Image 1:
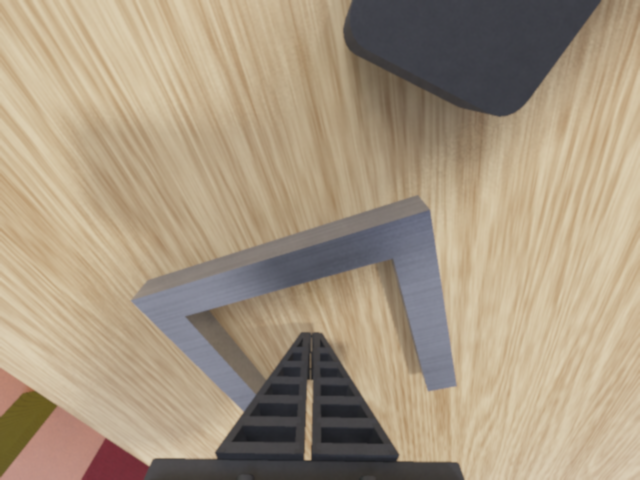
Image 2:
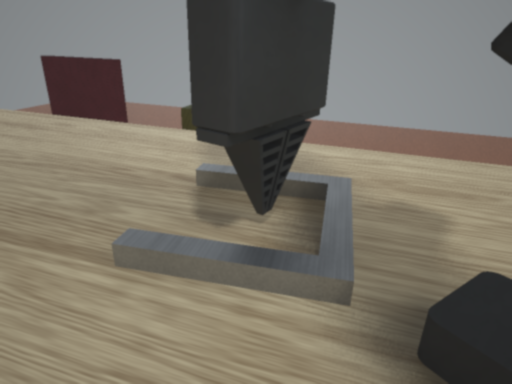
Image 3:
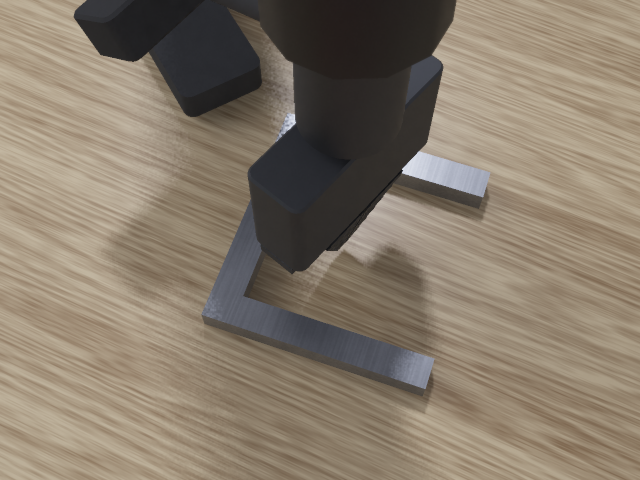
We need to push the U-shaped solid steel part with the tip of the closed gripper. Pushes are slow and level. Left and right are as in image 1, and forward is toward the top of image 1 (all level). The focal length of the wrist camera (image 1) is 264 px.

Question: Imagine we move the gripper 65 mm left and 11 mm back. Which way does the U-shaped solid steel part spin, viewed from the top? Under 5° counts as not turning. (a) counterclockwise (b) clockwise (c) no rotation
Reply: c

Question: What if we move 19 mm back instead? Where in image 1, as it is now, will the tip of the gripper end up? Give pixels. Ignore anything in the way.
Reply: (312, 358)
